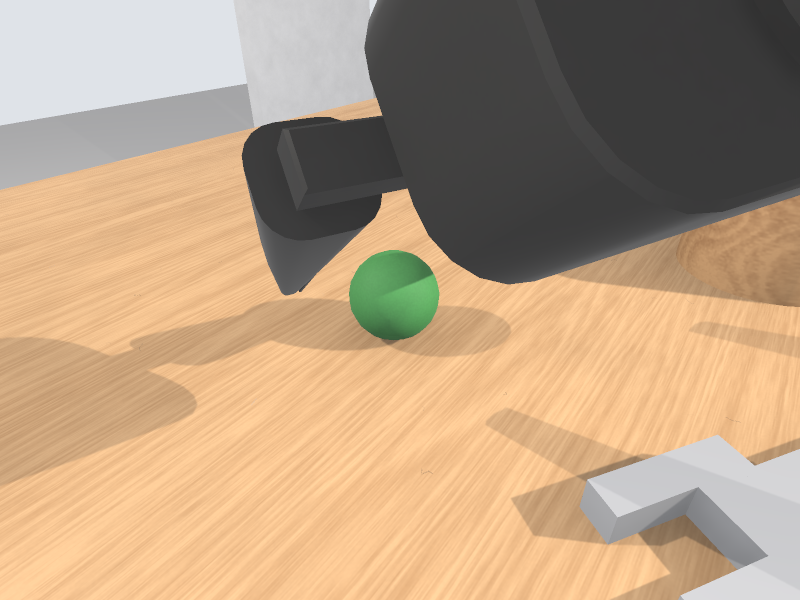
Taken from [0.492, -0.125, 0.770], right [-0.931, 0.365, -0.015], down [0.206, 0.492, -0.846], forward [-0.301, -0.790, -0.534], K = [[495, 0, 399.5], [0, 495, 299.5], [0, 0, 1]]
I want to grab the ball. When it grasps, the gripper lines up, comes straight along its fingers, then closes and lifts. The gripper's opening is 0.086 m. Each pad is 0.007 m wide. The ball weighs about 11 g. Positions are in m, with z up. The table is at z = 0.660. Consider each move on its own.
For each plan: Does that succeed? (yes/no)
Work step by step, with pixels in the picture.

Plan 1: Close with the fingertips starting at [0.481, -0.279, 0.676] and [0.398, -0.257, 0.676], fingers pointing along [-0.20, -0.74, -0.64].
Open fingertips: [274, 304] and [510, 287]
Their height above the table: 0.016 m
Way in: clear.
The fingers overlap it by 0.016 m from their tips.
Width at the pads: 0.031 m
Once gripped, the pads press on it head-on.
Weight: about 11 g
Center of mass: [394, 295]
The pads can hold that.
Answer: yes

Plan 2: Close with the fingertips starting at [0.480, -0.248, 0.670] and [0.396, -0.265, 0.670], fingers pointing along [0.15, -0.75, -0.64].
Open fingertips: [296, 369] and [502, 289]
Their height above the table: 0.010 m
Way in: clear.
The fingers overlap it by 0.009 m from their tips.
They meet a corner or a slope.
That's too steep for friction to hold.
Answer: no

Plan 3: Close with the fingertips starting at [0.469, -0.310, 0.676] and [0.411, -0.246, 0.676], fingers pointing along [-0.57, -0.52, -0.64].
Open fingertips: [291, 260] and [494, 309]
Their height above the table: 0.016 m
Way in: clear.
The fingers overlap it by 0.021 m from their tips.
Width at the pads: 0.031 m
Once gripped, the pads press on it head-on.
Weight: about 11 g
Center of mass: [394, 295]
The pads can hold that.
Answer: yes
